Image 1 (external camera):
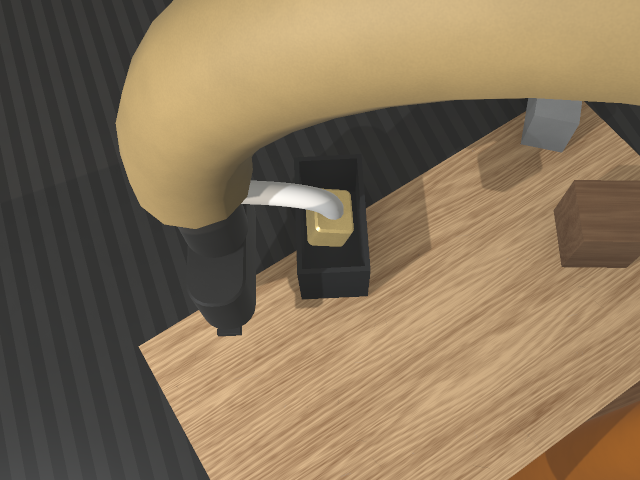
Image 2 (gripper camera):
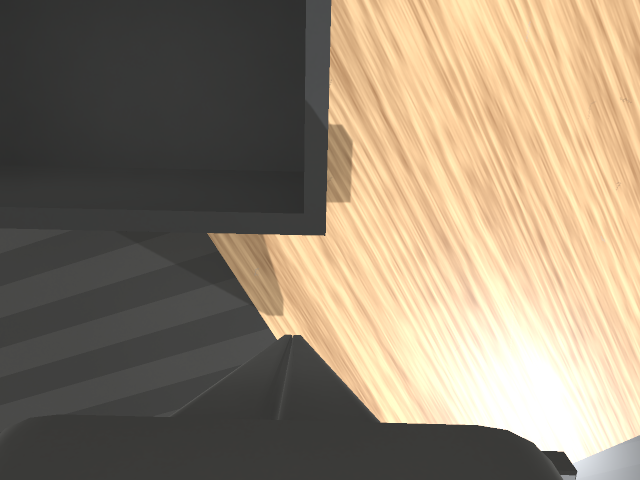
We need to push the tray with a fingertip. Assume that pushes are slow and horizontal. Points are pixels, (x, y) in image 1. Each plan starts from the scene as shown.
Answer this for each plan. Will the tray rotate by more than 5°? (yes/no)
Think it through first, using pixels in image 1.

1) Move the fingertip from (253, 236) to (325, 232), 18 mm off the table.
Center of mass: (331, 229)
Looking along the push, its line passes 1 mm left of the center of mass.
That leaves almost no lever to turn it.
Answer: no

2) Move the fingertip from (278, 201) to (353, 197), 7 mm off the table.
Center of mass: (331, 229)
Looking along the push, its line passes 39 mm left of the center of mass.
Pushing on the left turns it clockwise.
Answer: yes
